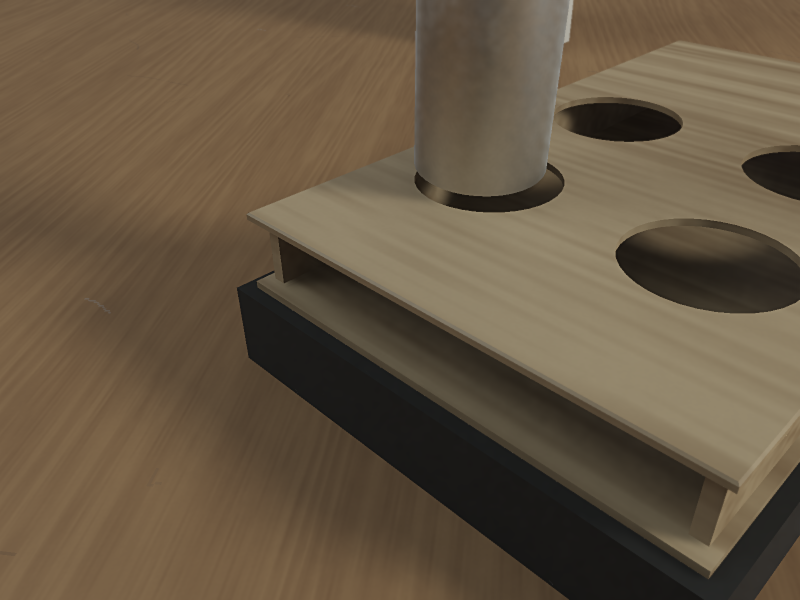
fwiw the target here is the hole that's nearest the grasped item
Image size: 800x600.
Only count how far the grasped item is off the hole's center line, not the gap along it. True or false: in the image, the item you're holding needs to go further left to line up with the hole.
False
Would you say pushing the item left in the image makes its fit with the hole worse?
Yes
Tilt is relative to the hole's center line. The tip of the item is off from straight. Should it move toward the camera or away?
toward
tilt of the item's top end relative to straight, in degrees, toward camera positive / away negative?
+5°
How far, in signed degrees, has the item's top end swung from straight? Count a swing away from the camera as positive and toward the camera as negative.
-5°
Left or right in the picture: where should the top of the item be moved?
Left
